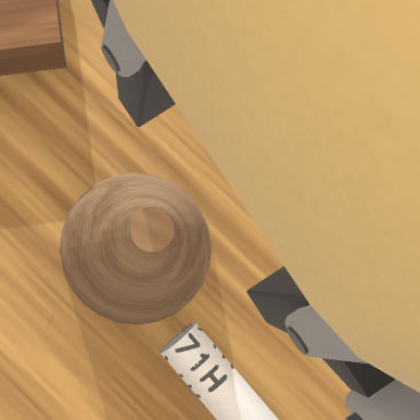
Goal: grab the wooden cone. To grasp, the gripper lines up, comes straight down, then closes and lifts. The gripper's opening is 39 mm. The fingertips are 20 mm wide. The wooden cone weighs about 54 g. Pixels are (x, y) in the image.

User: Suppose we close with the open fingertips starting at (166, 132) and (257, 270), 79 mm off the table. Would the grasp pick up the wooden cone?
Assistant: No
